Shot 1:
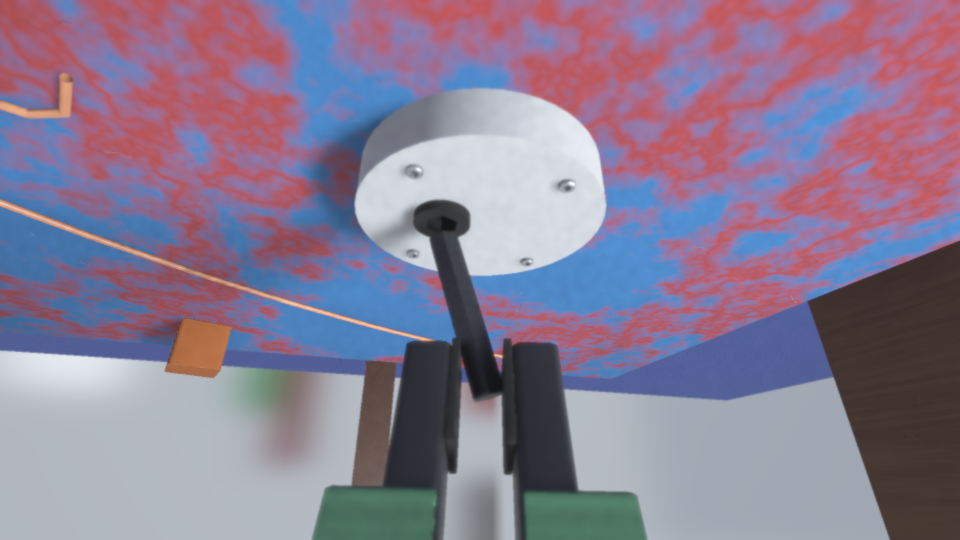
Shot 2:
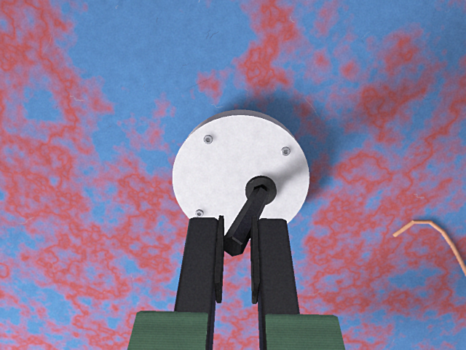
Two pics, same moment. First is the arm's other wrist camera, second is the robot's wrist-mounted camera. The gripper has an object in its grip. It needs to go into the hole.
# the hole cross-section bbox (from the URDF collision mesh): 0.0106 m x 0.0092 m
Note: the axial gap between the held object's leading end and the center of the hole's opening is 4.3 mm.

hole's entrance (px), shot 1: [441, 224]
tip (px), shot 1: [442, 237]
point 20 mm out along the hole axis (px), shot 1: [438, 282]
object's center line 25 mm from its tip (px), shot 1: [464, 310]
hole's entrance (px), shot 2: [260, 192]
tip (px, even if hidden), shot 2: [260, 194]
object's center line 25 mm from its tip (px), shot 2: [248, 216]
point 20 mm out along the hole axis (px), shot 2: [263, 210]
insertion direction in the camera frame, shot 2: [0.03, -0.40, 0.92]
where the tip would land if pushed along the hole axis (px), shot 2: [260, 191]
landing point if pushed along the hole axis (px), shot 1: [443, 225]
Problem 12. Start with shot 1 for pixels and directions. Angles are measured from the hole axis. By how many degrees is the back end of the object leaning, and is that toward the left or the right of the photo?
17°, toward the right.
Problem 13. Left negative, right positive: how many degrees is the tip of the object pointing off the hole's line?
-17°
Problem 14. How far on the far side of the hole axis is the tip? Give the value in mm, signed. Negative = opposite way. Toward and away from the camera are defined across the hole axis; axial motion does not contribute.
0.4
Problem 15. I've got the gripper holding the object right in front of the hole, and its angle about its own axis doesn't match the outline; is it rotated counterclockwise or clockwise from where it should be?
It's rotated 8° counterclockwise from where it should be.
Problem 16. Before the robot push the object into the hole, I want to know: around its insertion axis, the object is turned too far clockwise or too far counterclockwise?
Too far counterclockwise
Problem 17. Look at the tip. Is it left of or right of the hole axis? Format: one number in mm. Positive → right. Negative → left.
0.5
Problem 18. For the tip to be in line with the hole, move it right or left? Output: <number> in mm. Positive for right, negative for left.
-0.5
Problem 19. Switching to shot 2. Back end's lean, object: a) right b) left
b
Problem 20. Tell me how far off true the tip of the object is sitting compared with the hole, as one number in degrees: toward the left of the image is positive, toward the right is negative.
-16°
